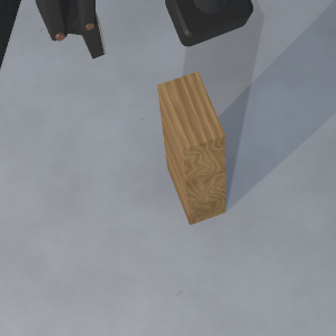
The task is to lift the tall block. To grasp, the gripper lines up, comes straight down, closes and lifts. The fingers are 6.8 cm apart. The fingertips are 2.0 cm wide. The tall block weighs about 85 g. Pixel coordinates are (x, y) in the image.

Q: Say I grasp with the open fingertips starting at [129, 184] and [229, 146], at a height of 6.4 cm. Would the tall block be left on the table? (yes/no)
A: no
